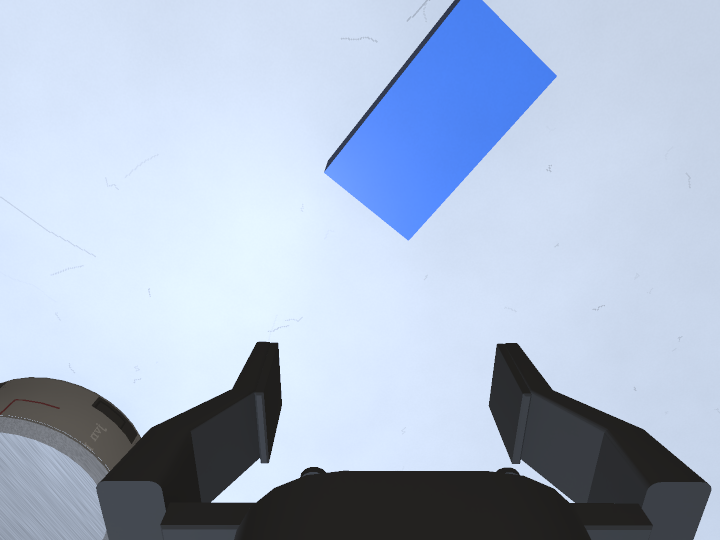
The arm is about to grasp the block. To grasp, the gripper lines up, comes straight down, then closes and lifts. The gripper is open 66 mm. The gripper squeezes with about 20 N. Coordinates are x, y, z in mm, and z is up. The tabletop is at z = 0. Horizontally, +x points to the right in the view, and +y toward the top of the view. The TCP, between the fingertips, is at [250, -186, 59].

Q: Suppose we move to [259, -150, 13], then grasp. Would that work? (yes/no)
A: no

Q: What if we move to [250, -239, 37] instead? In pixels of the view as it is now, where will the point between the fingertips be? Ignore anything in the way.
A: [380, 454]
